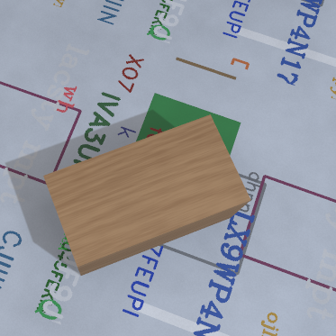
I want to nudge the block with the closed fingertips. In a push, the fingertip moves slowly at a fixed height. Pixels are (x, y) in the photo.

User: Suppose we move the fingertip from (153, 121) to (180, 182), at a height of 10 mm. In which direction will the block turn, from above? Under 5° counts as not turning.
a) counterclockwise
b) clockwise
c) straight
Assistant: b
